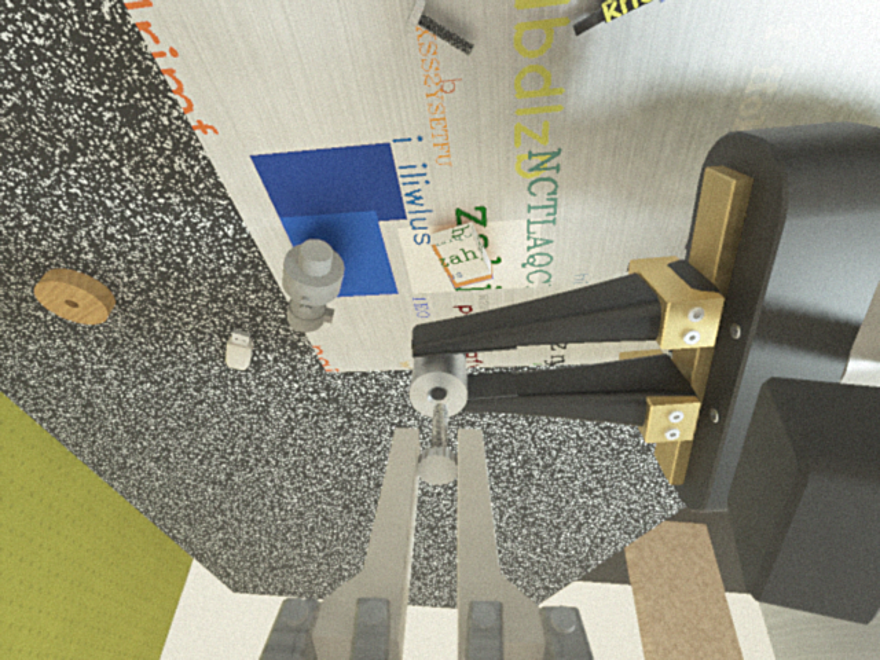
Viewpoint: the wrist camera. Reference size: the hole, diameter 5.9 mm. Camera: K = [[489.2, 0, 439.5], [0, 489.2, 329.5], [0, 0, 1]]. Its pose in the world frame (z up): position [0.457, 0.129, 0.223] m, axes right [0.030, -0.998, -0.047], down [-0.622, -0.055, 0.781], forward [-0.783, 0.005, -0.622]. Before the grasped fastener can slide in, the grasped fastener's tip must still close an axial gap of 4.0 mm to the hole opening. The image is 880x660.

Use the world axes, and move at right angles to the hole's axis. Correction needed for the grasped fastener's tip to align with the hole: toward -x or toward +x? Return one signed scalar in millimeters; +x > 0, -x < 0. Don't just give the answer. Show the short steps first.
Move to the right ≈ -1.1 mm, along [0.00, -1.00, 0.00]
Move further from the camera ≈ -2.0 mm, along [-0.93, 0.00, 0.36]
x: -1.1 × 0.0 + -2.0 × -0.93 = 1.9 mm
Answer: 1.9
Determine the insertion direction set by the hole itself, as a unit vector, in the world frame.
[-0.36, 0.00, -0.93]
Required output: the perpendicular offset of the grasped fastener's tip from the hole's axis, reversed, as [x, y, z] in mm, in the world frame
[1.8, 1.1, -0.7]
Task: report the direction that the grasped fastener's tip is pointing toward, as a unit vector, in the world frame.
[-0.36, 0.00, -0.93]
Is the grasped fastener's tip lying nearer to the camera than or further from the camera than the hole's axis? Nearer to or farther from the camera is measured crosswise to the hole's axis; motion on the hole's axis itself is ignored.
Further
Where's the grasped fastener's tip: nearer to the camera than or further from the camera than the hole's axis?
Further
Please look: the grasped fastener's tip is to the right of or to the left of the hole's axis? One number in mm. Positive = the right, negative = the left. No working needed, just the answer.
1.1
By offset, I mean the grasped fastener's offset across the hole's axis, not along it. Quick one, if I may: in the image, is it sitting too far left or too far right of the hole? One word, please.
right
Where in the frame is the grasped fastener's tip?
[440, 408]
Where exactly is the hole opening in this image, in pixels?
[438, 395]
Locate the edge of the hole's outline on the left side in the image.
[429, 395]
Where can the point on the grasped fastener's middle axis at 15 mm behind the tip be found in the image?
[439, 439]
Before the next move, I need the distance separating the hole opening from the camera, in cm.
16.6 cm
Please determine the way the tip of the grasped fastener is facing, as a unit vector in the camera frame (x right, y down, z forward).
[0.03, -0.50, 0.86]
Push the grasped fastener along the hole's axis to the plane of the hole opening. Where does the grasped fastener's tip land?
[441, 400]
